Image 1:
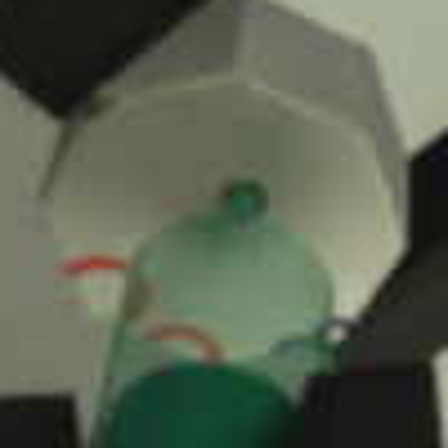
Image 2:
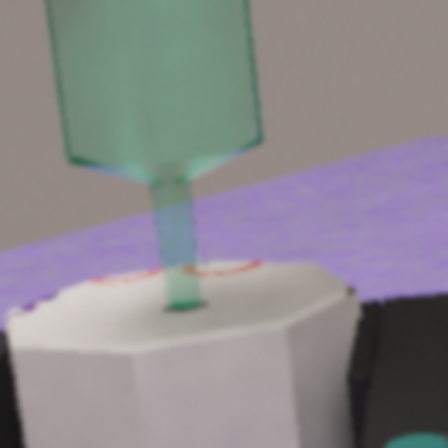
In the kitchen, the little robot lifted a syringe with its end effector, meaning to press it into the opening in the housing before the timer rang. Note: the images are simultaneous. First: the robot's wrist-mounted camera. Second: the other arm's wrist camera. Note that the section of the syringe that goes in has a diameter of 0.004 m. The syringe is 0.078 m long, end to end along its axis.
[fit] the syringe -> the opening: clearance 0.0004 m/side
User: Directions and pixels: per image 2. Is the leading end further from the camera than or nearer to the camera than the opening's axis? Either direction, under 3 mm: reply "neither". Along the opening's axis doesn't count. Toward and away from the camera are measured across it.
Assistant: neither
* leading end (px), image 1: [243, 200]
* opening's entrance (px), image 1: [242, 200]
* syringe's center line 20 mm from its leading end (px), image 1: [224, 331]
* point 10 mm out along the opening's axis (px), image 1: [233, 263]
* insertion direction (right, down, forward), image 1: [-0.01, -0.60, 0.80]
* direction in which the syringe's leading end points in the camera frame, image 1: [0.00, -0.60, 0.80]
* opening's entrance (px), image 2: [185, 306]
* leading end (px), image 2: [184, 305]
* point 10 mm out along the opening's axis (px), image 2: [172, 205]
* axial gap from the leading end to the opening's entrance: 0.2 mm
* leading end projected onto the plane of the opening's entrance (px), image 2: [185, 307]
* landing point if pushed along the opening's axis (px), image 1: [244, 199]
